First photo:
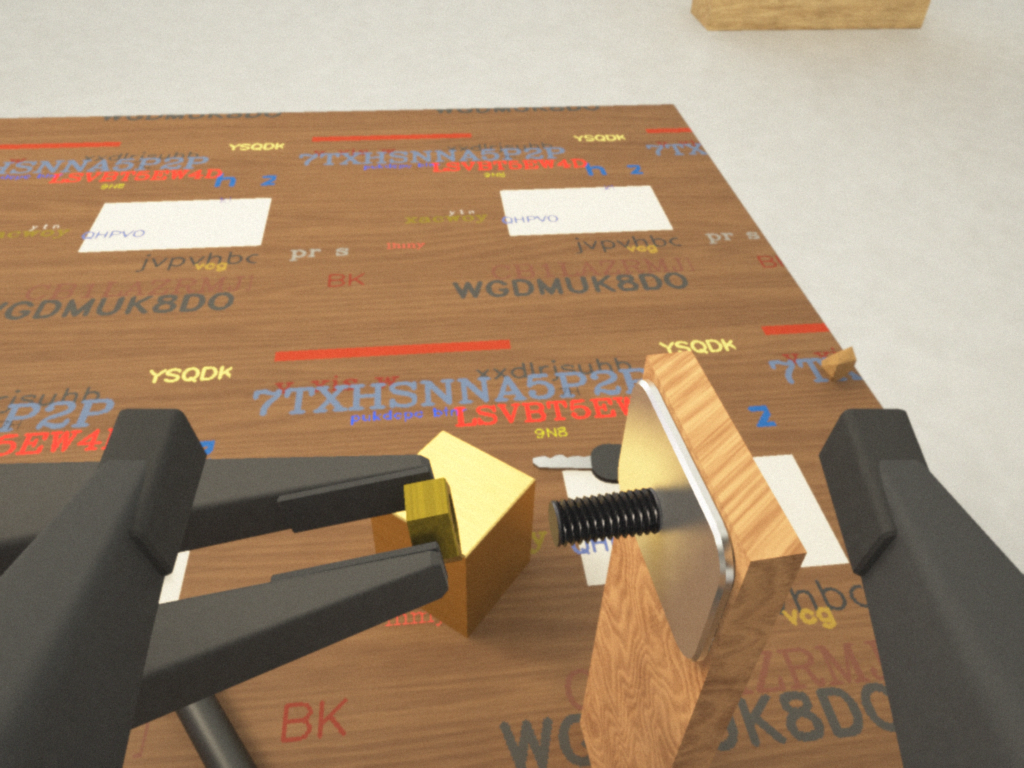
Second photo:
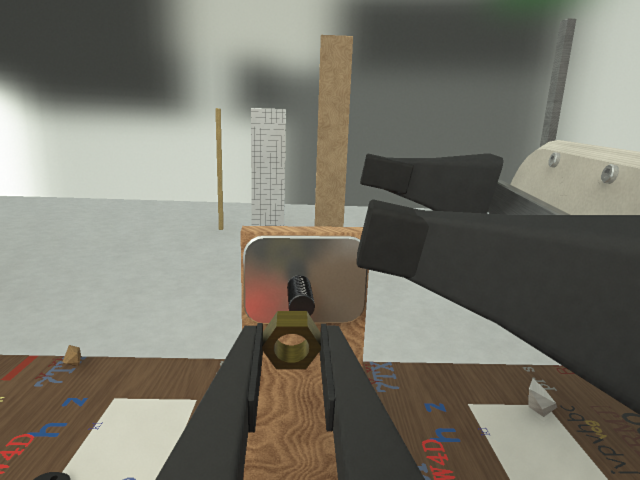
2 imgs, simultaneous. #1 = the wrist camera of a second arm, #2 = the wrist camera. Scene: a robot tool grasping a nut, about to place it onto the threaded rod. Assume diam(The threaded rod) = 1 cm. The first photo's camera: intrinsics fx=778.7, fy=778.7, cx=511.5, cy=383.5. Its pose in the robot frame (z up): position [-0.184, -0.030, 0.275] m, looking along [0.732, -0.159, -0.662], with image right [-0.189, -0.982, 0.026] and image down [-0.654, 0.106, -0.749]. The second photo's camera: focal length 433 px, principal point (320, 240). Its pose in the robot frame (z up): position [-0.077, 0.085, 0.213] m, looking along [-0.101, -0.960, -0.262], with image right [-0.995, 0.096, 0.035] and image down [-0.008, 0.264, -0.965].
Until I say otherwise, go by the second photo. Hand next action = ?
Swing the nut's back end 3° to the right and 8° nearer to the camera, pivoting on its leading end. Move the nut 4.3 mm to the right and 0.9 mm further from the camera. Then guide it straight on.
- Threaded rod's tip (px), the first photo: (553, 524)
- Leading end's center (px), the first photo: (454, 519)
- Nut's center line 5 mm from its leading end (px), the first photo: (430, 523)
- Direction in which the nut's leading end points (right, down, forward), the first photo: [0.98, -0.19, 0.04]
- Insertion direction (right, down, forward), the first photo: [0.98, -0.11, 0.16]
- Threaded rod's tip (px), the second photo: (301, 307)
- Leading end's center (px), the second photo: (291, 331)
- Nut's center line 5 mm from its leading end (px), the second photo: (291, 341)
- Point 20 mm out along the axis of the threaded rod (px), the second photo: (305, 333)
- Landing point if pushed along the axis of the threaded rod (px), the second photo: (289, 306)
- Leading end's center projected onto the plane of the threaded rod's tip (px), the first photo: (548, 506)
